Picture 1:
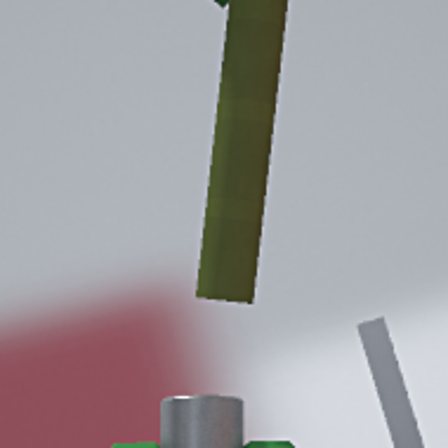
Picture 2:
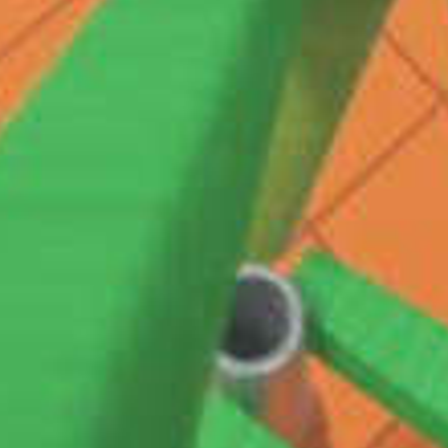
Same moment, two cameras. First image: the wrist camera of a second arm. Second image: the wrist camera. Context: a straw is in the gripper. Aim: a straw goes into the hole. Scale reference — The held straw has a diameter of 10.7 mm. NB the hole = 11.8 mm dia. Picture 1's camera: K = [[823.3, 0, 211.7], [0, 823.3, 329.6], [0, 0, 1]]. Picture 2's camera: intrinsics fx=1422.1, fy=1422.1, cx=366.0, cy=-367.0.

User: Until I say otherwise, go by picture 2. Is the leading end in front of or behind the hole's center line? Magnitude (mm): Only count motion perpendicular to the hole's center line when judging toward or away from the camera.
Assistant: 3.8 mm behind
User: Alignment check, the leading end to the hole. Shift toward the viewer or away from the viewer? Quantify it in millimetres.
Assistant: 3.8 mm toward
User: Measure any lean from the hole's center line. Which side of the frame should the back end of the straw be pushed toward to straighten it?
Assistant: Left
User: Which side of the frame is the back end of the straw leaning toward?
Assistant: Right
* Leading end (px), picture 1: [224, 300]
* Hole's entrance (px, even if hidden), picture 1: [202, 399]
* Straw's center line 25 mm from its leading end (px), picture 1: [240, 164]
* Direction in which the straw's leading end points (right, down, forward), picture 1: [-0.11, 0.99, 0.03]
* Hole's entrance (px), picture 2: [249, 317]
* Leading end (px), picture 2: [253, 225]
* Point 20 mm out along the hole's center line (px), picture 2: [239, 249]
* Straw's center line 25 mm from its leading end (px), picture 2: [291, 128]
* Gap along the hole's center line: 18.1 mm
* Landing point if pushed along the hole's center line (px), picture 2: [261, 287]
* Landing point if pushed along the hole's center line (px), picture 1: [225, 399]
